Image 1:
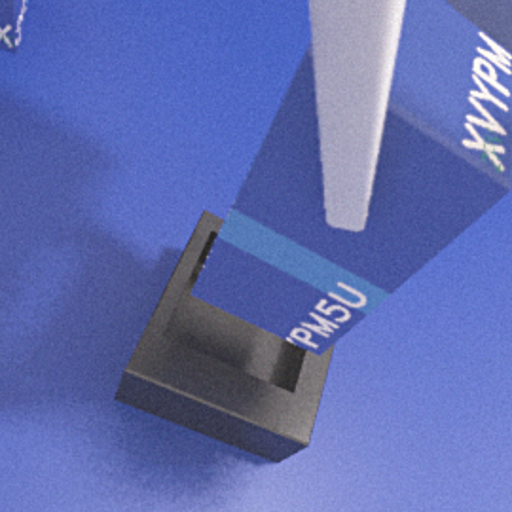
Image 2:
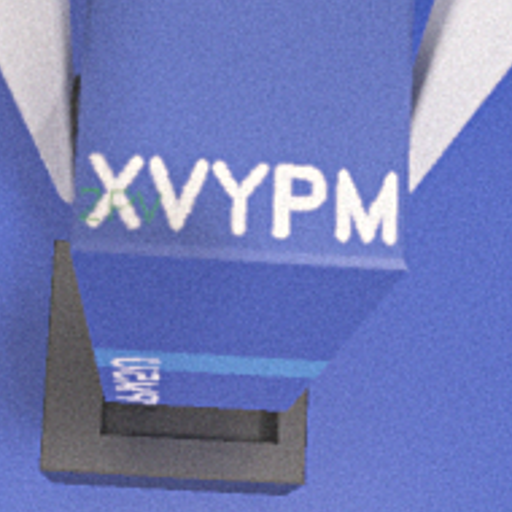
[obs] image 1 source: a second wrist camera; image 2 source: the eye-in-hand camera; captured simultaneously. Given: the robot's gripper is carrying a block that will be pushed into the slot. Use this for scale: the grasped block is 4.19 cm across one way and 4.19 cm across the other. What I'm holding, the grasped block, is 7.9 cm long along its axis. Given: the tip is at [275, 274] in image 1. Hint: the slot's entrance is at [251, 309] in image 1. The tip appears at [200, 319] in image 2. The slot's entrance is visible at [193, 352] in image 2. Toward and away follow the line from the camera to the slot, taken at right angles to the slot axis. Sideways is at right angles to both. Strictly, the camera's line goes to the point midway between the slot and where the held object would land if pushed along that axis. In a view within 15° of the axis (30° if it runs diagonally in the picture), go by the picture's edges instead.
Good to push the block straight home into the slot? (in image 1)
Yes. It's lined up and straight, so slide it straight in.
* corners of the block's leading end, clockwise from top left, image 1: [237, 199], [343, 257], [316, 353], [193, 295]
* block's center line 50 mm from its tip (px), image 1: [355, 164]
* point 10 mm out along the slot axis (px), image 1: [261, 296]
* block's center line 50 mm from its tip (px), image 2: [222, 213]
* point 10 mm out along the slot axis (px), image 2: [196, 340]
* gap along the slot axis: 23.8 mm
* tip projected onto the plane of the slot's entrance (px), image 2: [193, 351]
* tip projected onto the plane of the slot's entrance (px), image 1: [250, 309]
